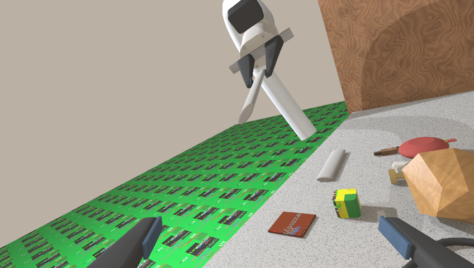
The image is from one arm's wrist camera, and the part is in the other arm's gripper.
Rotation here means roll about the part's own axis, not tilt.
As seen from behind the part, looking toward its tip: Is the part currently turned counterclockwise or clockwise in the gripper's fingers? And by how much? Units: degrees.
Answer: 28° clockwise

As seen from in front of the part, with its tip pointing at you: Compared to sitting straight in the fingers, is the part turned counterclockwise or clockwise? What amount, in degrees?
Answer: 28° counterclockwise

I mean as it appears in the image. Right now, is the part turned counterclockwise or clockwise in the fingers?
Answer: counterclockwise

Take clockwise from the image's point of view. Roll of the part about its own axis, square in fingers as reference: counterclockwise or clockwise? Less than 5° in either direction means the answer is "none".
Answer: counterclockwise
